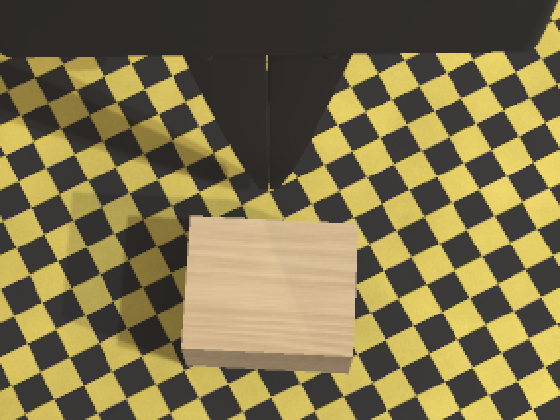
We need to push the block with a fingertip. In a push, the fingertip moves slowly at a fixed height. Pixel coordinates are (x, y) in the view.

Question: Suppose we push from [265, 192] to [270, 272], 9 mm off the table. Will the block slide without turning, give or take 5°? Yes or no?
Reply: Yes

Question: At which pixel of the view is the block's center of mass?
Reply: [270, 295]

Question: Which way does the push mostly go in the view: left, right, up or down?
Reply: down
